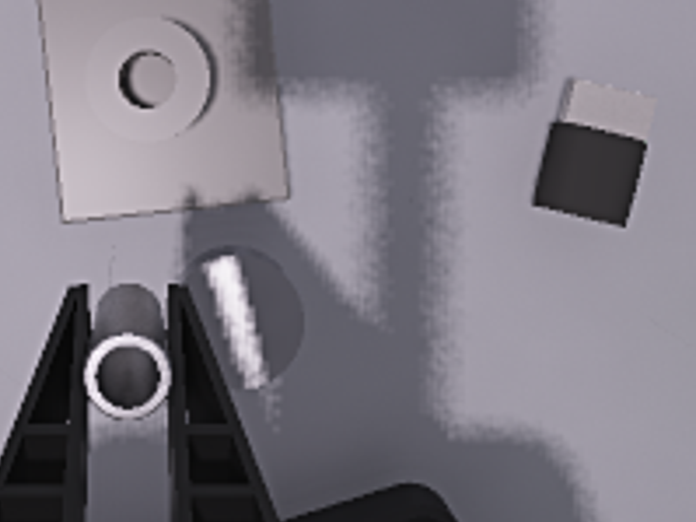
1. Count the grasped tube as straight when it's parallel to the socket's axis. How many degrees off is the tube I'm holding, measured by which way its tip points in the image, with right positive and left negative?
-2.5°
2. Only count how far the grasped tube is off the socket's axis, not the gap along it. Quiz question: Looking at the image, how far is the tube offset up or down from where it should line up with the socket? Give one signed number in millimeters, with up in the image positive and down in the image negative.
-37.8 mm
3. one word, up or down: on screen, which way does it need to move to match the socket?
up
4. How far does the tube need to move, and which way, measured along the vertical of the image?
37.8 mm toward the top
